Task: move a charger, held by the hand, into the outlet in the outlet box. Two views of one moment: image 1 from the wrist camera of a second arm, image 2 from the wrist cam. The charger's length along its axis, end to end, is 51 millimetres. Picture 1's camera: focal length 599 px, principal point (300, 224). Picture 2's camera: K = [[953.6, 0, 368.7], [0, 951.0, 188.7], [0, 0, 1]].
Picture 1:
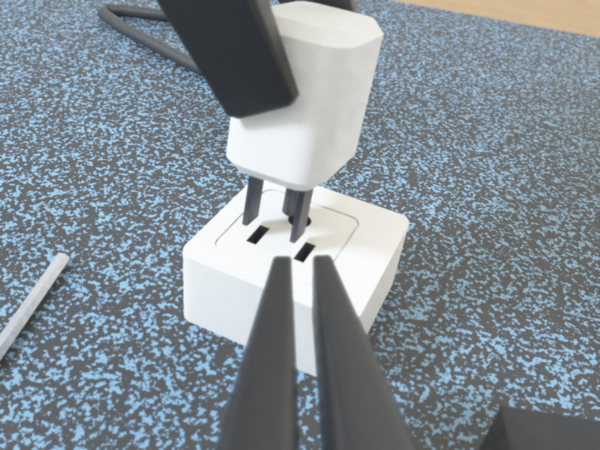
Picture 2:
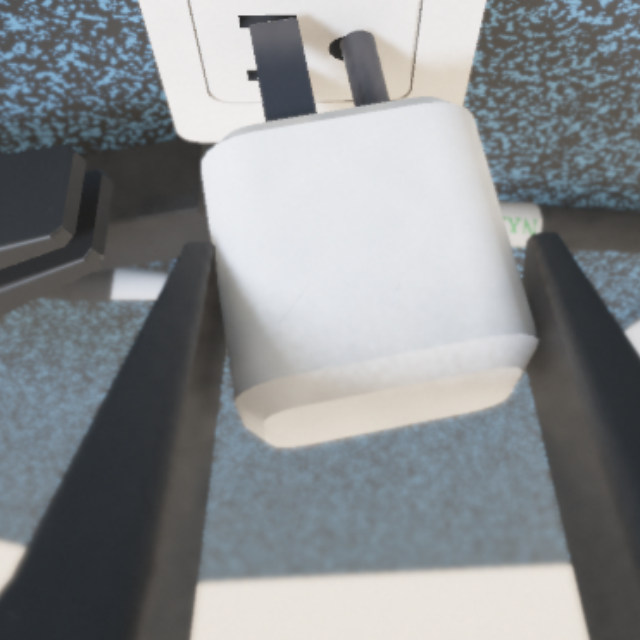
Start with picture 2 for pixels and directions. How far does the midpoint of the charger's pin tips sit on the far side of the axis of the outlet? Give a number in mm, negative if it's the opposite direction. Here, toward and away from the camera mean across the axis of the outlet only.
-3.0

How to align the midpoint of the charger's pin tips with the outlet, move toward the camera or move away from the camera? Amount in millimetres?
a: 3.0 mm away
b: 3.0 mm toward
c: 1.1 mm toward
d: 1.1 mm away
a

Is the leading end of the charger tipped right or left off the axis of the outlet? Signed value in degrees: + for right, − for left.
-10

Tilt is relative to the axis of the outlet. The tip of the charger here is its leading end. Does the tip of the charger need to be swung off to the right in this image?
Yes.
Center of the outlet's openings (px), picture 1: (289, 232)
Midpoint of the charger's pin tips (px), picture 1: (281, 222)
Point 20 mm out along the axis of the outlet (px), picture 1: (298, 164)
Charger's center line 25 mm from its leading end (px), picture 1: (298, 128)
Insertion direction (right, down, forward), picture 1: [-0.11, 0.79, 0.60]
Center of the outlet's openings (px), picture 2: (308, 49)
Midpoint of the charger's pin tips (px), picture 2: (314, 45)
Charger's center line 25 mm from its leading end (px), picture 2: (349, 207)
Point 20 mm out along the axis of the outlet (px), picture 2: (308, 176)
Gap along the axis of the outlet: 1.5 mm
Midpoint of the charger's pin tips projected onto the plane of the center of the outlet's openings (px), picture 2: (314, 36)
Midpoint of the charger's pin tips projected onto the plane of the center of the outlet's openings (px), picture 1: (280, 226)

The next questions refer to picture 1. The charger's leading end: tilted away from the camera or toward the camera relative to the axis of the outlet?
Toward

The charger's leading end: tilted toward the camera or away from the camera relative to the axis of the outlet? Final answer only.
Toward
